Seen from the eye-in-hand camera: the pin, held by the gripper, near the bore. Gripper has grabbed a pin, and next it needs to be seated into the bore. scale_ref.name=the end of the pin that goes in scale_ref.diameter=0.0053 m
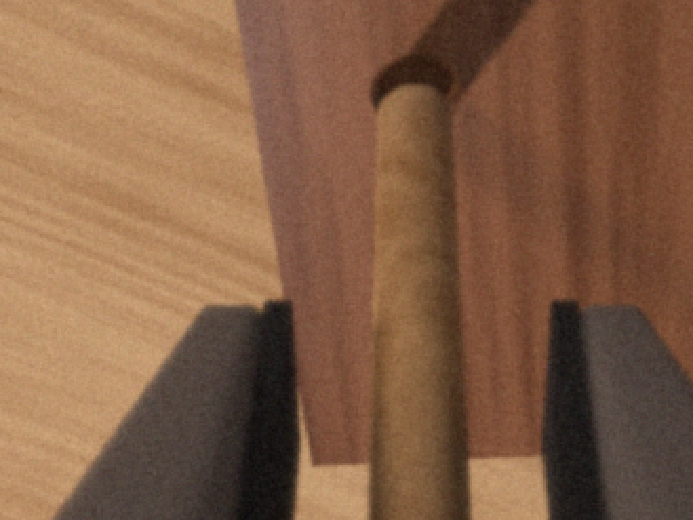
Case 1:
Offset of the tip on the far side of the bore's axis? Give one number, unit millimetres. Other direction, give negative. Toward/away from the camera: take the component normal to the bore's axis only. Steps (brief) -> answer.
Tip at (415, 114), bore at (416, 92)
Gap along the axis ≈ 1.3 mm
Pushed straight in, it lands at (415, 102)
Its miss has a component of 9.9 px farther from the camera
Scale that way ≈ 11.01 px/mm
Offset = 9.9 / 11.01 = 0.9 mm
Final answer: +0.9

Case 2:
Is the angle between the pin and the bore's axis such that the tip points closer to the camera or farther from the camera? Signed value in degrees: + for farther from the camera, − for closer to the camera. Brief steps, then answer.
Tip at (415, 114)
30 mm back along its center line: (418, 481)
If it were straight, that would be at (414, 481)
The difference has a component of 0.1 px farther from the camera
At about 12.57 px/mm, that's 0.1 / 12.57 = 0.0 mm
Its back end leans asin(0.0 / 30) = 0° that way
Final answer: 0

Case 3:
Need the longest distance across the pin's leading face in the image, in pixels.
74 px

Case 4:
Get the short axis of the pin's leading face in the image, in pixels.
58 px

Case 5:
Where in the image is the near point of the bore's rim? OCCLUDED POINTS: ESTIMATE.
(416, 62)

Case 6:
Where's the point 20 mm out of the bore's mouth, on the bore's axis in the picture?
(416, 303)

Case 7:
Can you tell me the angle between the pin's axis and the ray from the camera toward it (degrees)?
39°
